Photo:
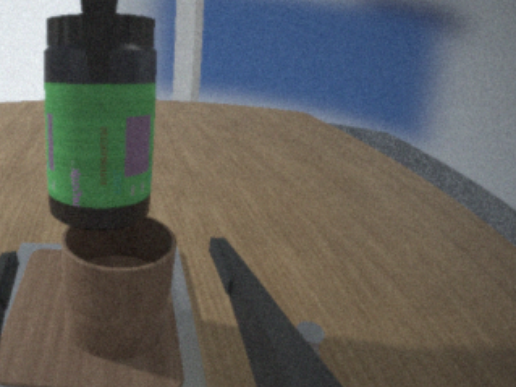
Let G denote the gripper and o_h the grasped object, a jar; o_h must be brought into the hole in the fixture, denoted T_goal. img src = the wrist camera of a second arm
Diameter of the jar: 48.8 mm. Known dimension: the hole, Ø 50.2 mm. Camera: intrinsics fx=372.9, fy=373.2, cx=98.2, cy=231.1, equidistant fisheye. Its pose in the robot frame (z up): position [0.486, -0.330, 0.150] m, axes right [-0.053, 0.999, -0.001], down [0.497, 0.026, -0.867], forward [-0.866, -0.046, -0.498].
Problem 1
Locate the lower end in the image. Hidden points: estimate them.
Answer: x=99, y=210
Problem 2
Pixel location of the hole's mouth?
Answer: x=118, y=236
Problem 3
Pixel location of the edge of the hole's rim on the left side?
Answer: x=65, y=236
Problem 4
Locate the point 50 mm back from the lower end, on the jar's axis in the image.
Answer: x=100, y=106
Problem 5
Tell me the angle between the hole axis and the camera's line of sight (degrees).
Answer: 59°
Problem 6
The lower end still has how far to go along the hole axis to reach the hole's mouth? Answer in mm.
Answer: 7 mm
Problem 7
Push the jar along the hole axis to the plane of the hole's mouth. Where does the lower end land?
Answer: x=99, y=222
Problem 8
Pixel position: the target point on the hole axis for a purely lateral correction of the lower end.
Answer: x=119, y=223
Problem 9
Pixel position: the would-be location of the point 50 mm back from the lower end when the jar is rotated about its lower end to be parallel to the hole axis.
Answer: x=99, y=107
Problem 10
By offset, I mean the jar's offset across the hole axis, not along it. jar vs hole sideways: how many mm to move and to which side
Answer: 9 mm, right
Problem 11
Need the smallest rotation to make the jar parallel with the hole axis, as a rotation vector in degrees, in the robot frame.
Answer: [0, 3, 0]
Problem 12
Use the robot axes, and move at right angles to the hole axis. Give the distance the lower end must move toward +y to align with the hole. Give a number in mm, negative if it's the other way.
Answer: +10
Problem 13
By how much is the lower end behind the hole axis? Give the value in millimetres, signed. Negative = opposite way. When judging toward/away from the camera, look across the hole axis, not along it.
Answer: +13
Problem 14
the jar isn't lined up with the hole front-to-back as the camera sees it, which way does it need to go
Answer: forward, toward the camera
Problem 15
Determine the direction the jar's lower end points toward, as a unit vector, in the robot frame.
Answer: [0.05, 0.00, -1.00]
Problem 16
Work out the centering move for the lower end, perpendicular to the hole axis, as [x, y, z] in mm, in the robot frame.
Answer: [13.1, 9.8, 0.0]
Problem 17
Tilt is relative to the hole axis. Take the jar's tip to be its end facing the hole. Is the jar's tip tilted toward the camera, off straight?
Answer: Yes.
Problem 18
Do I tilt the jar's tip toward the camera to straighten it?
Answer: No.
